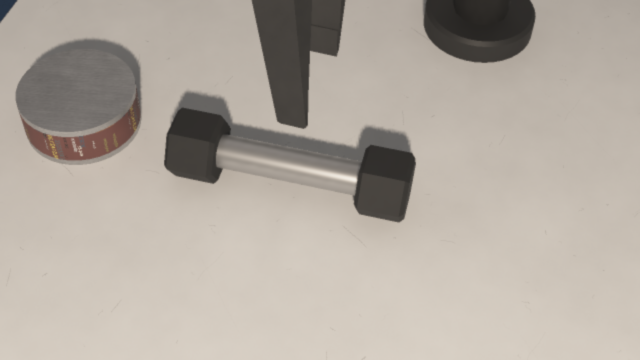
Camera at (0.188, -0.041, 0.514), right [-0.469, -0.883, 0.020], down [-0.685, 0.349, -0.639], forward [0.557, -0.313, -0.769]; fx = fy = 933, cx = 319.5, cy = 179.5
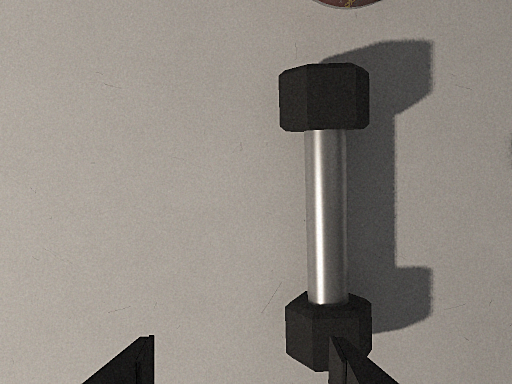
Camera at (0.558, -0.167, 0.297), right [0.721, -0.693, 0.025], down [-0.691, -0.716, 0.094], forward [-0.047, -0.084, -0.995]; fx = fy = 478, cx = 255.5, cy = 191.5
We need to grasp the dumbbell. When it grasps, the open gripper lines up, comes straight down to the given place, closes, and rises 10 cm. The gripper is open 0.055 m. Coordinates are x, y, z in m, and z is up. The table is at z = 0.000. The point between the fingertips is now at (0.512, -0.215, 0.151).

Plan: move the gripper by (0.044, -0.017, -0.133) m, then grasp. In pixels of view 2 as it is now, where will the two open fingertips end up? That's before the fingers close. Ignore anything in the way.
(270, 229) and (363, 230)

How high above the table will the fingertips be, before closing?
0.019 m

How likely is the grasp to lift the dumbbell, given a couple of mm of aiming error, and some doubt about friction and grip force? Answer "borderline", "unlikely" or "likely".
likely
